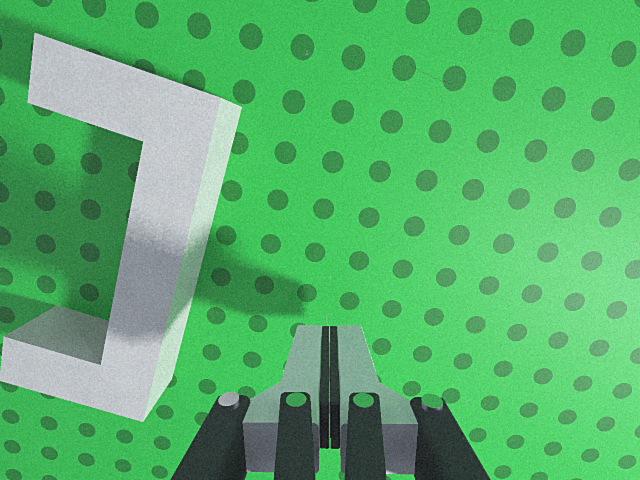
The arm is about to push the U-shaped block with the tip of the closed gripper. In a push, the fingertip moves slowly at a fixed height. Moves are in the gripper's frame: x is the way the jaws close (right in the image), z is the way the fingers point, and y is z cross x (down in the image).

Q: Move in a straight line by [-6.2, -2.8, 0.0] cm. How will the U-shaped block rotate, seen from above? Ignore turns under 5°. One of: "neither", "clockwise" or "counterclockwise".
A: neither
